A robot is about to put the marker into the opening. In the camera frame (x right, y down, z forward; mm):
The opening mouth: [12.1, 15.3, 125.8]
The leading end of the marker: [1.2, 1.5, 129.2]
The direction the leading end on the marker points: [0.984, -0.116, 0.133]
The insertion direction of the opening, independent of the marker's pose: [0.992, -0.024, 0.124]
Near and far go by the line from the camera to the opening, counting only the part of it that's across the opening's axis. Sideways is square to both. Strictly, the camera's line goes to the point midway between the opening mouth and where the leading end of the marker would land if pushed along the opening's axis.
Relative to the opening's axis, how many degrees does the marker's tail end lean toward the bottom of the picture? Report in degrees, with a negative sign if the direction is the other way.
5
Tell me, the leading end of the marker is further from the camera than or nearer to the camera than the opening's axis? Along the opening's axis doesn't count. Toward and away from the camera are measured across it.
Further
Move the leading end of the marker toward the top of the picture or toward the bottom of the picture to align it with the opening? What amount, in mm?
Down, 14.3 mm
